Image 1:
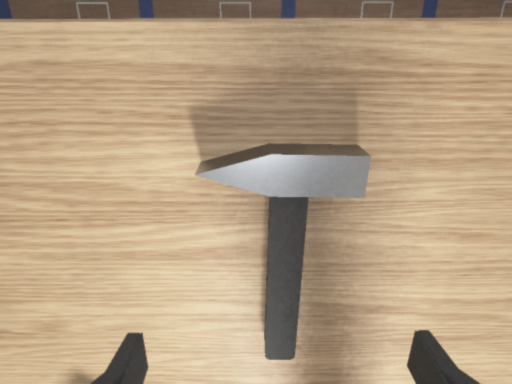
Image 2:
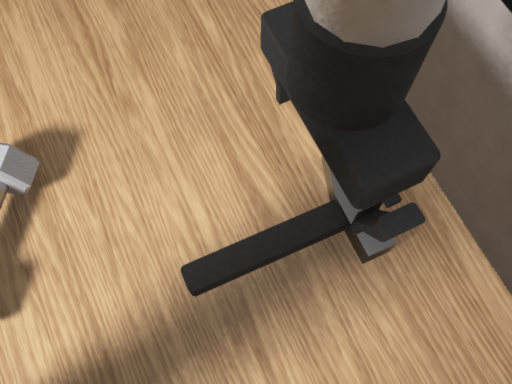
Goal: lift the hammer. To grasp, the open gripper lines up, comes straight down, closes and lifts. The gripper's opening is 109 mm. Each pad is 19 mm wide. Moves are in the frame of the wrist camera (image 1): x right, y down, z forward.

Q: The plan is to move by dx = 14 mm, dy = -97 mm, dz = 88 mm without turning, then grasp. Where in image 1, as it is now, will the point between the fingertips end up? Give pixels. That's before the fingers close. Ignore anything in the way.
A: (290, 143)

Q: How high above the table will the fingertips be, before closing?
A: 12 mm

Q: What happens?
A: It slips out as the fingers close.
